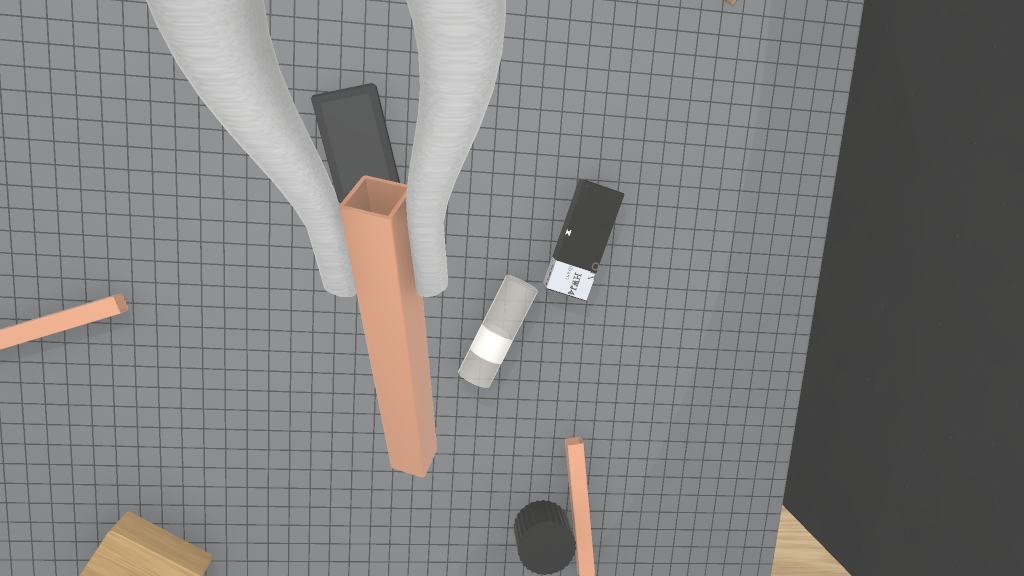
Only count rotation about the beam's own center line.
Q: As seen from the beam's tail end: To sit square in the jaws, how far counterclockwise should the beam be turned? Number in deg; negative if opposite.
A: 19
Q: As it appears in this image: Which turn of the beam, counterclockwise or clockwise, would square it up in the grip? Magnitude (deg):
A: counterclockwise, 19 degrees
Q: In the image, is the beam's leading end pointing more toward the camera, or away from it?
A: away
